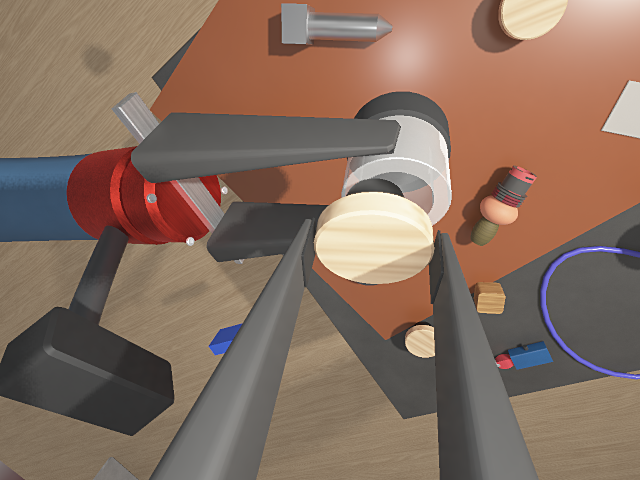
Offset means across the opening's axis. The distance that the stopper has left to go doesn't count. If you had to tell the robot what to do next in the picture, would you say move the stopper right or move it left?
I'd say move it right.

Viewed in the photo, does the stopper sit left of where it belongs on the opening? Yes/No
Yes

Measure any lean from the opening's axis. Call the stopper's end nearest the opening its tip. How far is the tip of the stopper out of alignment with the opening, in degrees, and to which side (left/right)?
2.0 degrees, left
